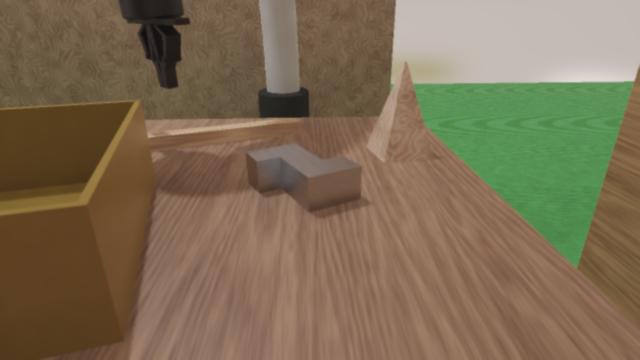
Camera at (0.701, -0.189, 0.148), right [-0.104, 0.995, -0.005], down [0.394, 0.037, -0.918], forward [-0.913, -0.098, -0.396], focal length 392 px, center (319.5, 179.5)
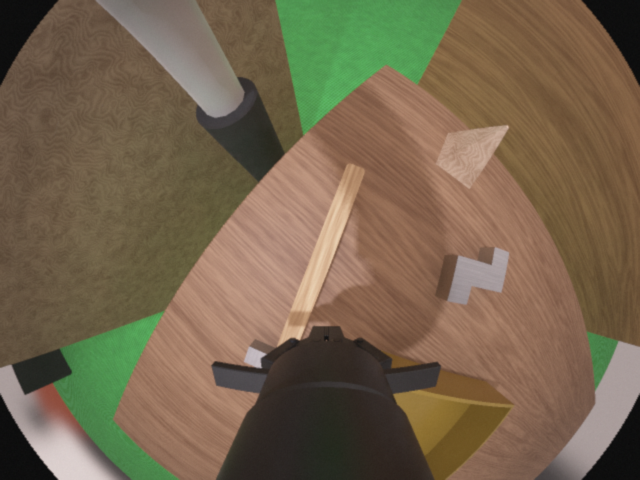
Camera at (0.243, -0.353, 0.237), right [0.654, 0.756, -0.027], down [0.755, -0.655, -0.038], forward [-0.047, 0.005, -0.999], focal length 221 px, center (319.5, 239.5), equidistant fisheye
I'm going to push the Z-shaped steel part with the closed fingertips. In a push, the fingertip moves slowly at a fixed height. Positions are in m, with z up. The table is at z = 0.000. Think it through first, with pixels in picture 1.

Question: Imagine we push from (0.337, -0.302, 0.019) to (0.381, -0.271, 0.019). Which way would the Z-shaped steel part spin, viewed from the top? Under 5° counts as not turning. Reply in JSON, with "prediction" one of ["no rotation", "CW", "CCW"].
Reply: Center of mass: (301, 174)
Path: (246, 151) to (266, 168)
Looking along the push, its line passes 0.025 m right of the center of mass.
Pushing on the right turns it counterclockwise.
Answer: {"prediction": "CCW"}
